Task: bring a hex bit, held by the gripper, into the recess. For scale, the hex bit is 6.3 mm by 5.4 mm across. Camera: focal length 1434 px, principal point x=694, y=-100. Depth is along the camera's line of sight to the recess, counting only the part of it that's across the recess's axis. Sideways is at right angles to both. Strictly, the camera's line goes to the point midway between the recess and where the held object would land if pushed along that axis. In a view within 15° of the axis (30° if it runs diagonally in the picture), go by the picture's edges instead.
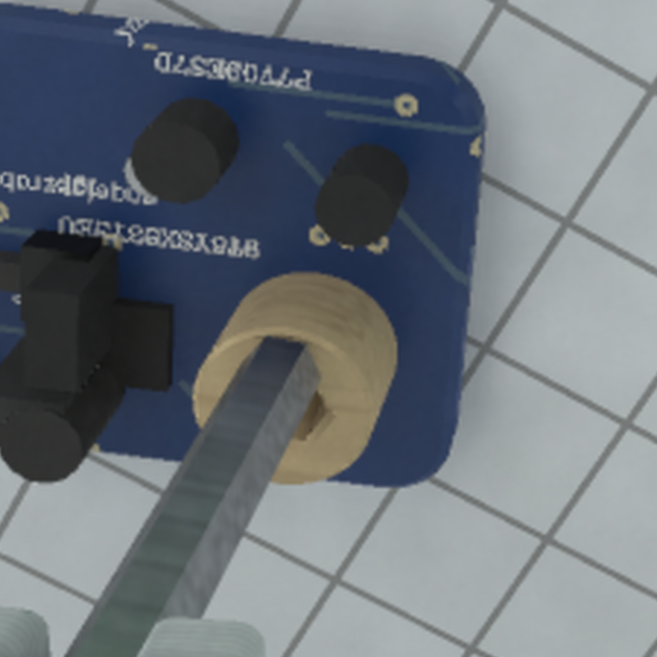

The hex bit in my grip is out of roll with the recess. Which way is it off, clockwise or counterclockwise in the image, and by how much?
Clockwise, by 4°.
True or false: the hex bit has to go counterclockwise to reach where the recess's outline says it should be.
True.
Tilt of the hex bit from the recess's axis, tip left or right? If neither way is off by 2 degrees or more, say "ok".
ok
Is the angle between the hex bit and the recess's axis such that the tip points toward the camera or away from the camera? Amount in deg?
Away, 1 degree
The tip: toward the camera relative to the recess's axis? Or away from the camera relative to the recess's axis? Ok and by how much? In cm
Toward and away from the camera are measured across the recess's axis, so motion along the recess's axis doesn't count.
Toward, 0.40 cm
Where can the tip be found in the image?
x=283, y=367
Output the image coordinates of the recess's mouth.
x=282, y=410
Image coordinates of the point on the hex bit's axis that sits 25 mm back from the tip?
x=155, y=599
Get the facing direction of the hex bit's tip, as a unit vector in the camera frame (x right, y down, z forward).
[0.03, -0.25, 0.97]
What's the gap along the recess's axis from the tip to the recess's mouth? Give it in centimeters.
0.05 cm
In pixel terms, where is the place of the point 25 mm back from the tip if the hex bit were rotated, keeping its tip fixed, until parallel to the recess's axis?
x=158, y=608
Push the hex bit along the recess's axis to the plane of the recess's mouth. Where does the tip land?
x=285, y=363
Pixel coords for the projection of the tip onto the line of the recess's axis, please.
x=280, y=414
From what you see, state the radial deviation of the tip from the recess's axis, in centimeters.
0.43 cm
